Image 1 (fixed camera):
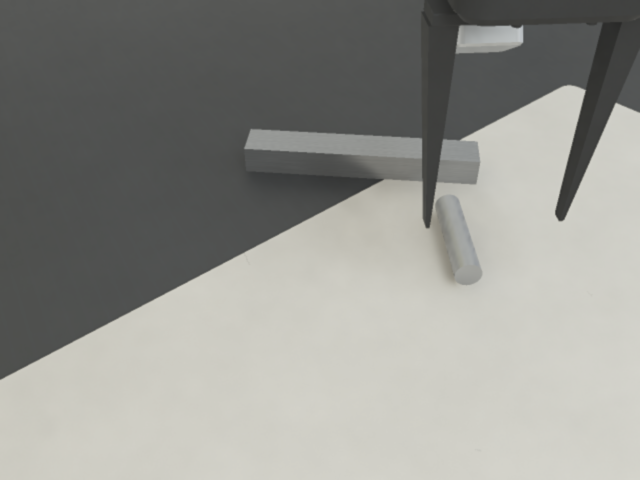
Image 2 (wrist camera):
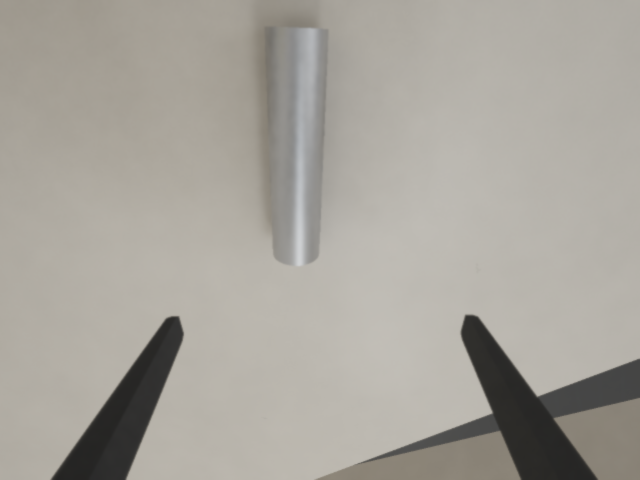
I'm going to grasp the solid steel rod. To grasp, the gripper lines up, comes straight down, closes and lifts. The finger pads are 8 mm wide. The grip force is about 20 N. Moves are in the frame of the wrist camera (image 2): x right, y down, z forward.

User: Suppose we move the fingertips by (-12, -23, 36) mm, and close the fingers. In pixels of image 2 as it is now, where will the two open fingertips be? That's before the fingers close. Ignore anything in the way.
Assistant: (187, 240) and (391, 239)

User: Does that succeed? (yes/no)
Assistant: yes

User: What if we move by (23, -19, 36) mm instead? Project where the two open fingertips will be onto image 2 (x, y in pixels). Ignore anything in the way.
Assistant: (280, 250) and (485, 249)

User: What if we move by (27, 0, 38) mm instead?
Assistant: (291, 301) and (493, 300)

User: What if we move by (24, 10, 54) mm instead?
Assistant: (287, 318) and (468, 317)

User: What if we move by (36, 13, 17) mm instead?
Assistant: (314, 353) and (552, 352)
